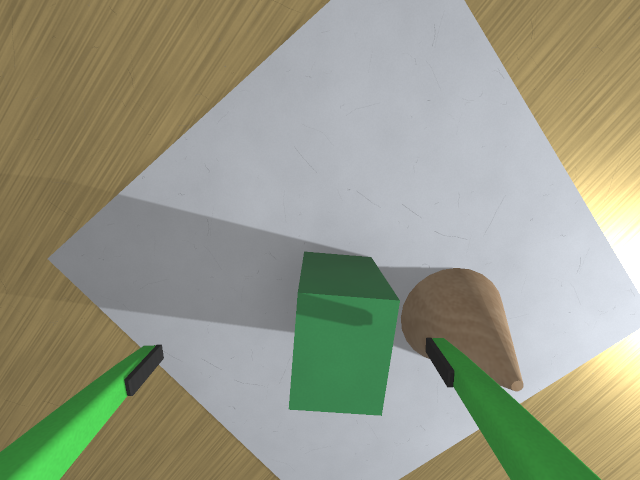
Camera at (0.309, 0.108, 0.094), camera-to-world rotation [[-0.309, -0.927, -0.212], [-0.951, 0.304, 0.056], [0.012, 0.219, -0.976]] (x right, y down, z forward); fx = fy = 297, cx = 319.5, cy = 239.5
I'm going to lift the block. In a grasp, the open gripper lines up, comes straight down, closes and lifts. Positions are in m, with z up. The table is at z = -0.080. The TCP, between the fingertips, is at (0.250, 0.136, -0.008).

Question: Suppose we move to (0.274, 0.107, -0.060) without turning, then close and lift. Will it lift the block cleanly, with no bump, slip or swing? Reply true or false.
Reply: false

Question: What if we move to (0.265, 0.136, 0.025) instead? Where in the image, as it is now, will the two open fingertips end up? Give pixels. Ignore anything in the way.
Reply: (76, 377) and (457, 367)

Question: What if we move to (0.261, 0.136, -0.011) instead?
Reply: (155, 321) and (415, 314)

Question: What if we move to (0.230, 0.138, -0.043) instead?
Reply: (211, 344) and (405, 339)

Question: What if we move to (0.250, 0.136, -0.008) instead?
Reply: (164, 350) and (426, 343)

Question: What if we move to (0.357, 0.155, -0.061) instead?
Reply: (90, 110) and (297, 106)

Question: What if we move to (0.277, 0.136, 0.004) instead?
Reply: (111, 302) and (419, 294)
